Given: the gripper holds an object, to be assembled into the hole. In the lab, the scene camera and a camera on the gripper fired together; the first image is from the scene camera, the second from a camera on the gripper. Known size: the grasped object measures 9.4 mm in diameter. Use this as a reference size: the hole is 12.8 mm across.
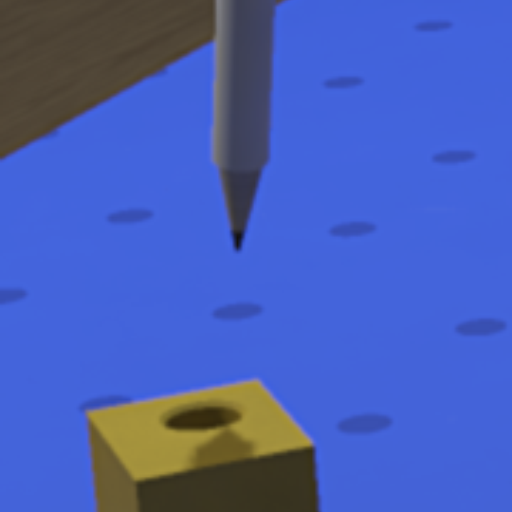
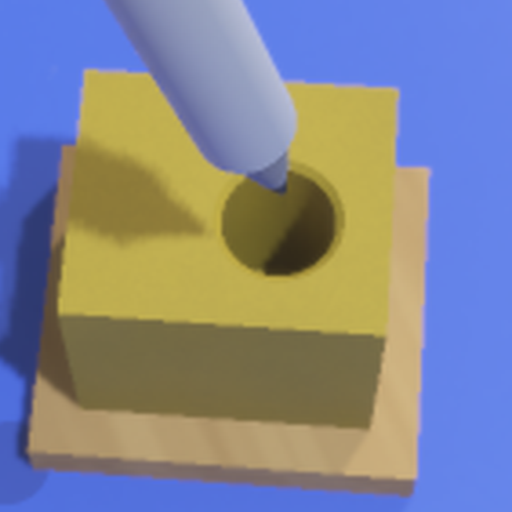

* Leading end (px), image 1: (237, 250)
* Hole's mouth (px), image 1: (203, 415)
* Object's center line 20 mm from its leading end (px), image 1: (241, 144)
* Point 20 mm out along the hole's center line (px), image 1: (192, 303)
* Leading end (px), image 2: (281, 190)
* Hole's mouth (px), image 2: (278, 219)
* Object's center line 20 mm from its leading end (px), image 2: (237, 112)
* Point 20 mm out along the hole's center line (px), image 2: (281, 144)
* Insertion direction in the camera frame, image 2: [0.03, 0.39, 0.92]
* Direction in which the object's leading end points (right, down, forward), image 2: [0.24, 0.34, 0.91]
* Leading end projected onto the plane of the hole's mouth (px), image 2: (278, 291)
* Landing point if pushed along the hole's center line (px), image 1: (251, 405)
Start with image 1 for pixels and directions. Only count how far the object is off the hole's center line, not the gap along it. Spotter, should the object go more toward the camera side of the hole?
Yes
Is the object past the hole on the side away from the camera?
Yes
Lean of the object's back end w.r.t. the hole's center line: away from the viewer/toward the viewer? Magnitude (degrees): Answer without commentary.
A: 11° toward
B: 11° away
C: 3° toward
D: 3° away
A
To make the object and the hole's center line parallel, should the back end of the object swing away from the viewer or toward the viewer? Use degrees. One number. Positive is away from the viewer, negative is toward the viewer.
11
